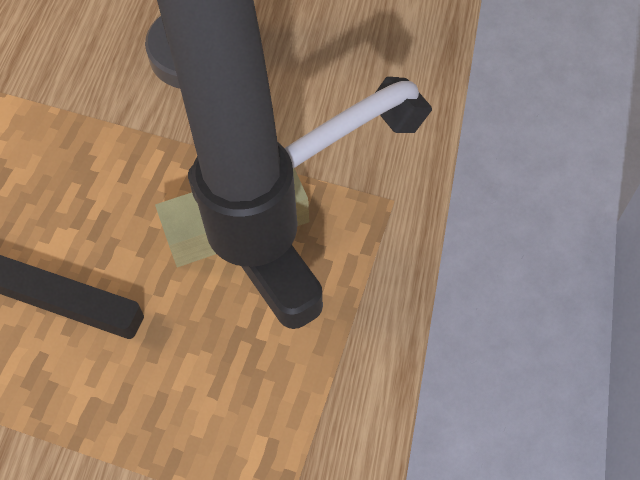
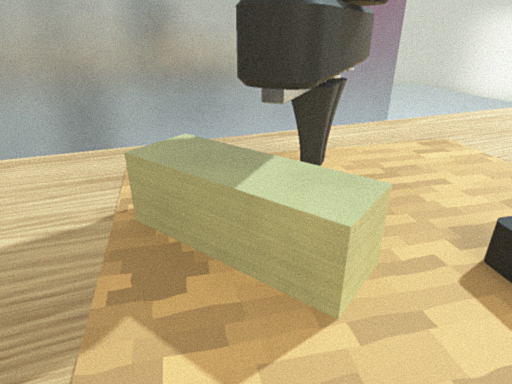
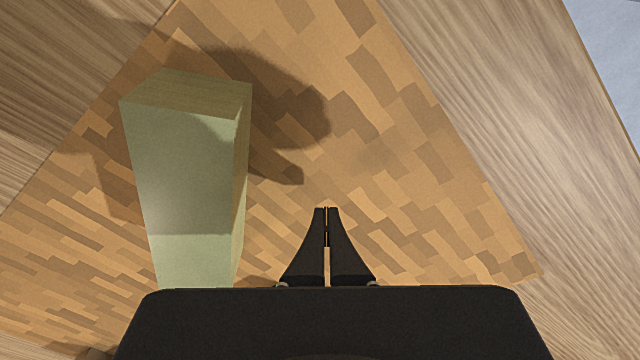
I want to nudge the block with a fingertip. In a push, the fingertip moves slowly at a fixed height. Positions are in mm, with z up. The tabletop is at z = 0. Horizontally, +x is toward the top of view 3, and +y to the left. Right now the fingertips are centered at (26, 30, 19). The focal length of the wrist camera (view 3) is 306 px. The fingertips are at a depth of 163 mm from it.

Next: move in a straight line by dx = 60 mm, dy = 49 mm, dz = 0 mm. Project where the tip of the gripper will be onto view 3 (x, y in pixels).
(209, 109)

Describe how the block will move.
It slides, and turns counterclockwise by about 20° (seen from above).

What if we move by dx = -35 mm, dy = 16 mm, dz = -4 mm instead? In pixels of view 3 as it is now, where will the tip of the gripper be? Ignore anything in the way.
(300, 250)

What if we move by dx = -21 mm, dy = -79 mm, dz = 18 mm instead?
(476, 266)
